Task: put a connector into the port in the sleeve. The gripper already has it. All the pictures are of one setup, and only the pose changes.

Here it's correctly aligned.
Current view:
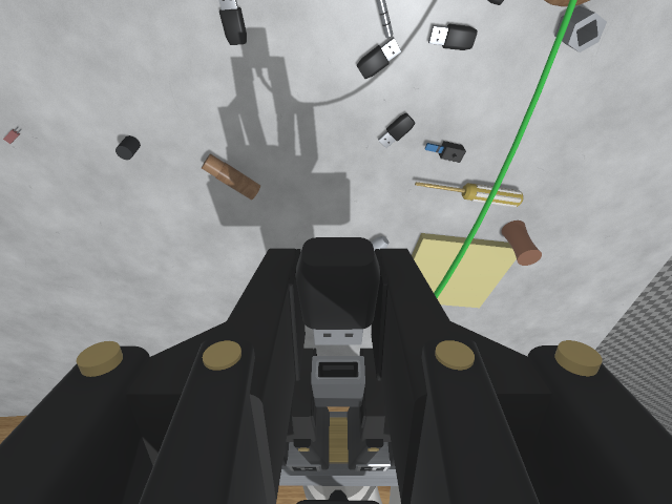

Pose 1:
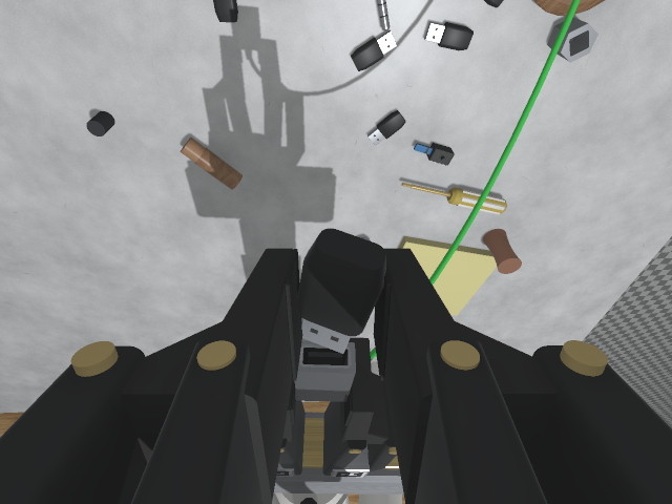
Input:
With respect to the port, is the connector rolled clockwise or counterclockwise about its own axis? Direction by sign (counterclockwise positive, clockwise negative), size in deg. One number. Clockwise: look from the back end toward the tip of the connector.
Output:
-18
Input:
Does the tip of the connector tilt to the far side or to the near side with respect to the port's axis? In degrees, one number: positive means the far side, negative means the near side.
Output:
-2
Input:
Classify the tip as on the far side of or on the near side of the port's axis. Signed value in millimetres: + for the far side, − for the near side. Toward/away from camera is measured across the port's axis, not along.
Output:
1.1
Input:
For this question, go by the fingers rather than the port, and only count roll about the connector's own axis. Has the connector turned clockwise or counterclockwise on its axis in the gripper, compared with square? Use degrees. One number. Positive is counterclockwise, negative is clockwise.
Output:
-18
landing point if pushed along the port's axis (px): (322, 352)
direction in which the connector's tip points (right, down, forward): [-0.17, 0.66, 0.73]

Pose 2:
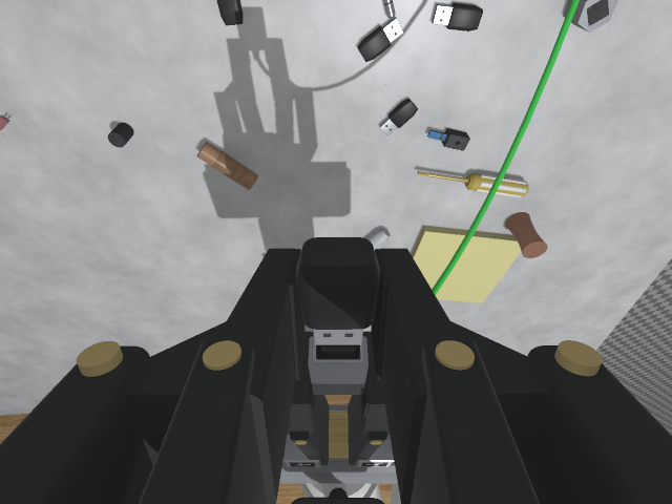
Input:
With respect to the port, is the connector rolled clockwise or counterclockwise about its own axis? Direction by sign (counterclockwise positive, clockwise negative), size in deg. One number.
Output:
0
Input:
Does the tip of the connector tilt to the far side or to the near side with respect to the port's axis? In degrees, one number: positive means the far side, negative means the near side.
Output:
0
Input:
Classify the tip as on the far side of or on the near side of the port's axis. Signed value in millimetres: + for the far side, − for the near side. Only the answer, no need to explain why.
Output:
0.0
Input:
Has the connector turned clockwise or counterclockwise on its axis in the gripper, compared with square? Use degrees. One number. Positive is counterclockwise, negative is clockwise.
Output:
0
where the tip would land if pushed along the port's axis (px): (338, 351)
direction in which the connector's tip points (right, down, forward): [0.01, 0.64, 0.77]

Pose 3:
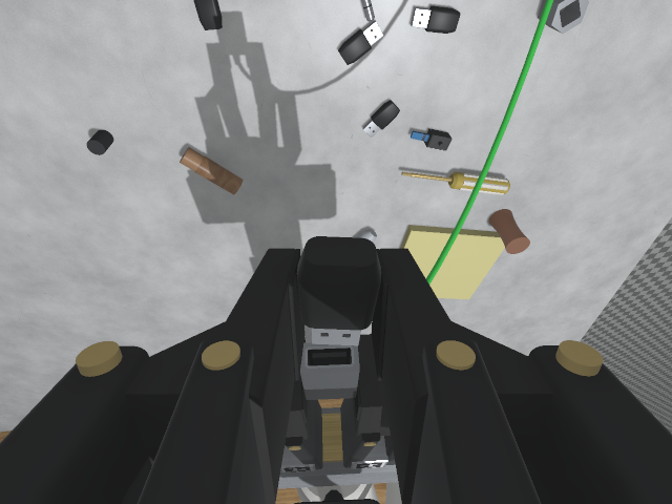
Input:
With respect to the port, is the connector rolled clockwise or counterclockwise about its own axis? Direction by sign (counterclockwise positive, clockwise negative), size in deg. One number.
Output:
-4
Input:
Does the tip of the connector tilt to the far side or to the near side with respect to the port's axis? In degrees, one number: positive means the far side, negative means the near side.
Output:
0
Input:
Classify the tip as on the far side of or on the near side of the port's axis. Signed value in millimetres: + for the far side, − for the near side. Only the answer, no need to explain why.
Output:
0.8
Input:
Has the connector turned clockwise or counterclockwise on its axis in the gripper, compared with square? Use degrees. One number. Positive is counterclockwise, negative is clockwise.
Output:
-2
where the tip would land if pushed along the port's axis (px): (335, 354)
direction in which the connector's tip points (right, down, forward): [-0.03, 0.64, 0.77]

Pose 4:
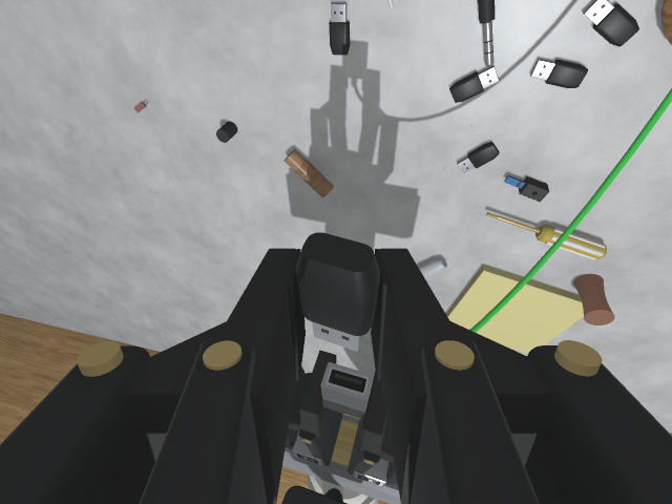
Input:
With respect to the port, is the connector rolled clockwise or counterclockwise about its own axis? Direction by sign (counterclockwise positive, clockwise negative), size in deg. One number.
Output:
-4
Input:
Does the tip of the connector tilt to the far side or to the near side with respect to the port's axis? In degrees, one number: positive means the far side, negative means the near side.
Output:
0
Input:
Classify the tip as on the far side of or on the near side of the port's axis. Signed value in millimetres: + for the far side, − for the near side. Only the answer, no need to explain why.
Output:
-1.1
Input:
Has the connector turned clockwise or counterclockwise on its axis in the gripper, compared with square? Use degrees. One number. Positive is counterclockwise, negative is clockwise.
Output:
-20
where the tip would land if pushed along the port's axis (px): (338, 383)
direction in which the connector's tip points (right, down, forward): [0.01, 0.64, 0.77]

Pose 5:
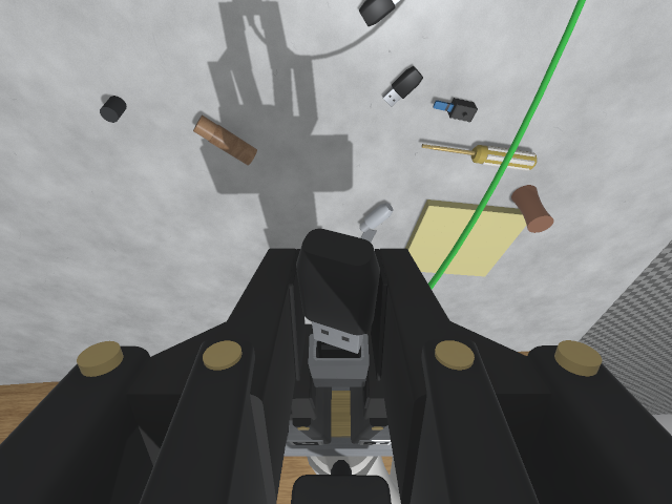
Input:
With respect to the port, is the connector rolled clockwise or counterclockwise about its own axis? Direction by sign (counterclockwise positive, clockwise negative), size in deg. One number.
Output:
-20
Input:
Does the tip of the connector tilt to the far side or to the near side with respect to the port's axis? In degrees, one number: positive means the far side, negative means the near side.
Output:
-8
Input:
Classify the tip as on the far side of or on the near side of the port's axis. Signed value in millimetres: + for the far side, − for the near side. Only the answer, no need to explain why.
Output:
0.1
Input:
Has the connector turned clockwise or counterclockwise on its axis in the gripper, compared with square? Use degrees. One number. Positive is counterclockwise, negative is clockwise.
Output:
-20
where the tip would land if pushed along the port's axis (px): (338, 349)
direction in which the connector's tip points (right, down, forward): [0.01, 0.68, 0.74]

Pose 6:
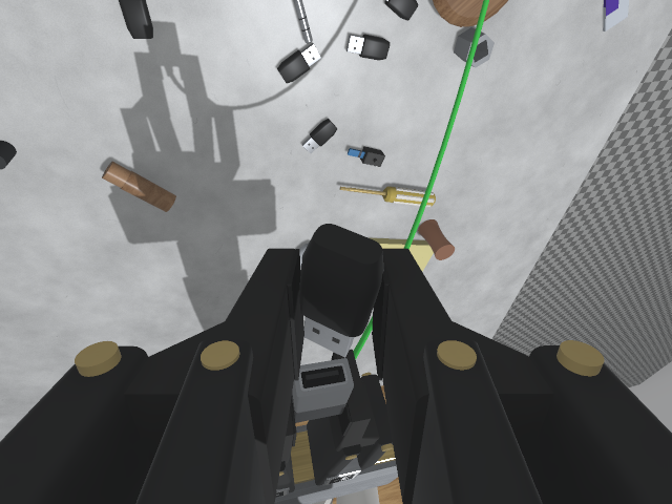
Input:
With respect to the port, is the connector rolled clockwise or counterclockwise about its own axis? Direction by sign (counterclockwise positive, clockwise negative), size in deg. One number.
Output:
-38
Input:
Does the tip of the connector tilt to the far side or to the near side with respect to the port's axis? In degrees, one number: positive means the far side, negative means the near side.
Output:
-3
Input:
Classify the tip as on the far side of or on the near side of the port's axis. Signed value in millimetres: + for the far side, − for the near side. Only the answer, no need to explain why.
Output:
2.3
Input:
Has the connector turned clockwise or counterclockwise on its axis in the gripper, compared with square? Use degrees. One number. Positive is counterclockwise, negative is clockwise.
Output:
-25
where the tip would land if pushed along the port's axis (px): (321, 368)
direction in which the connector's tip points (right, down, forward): [-0.12, 0.70, 0.70]
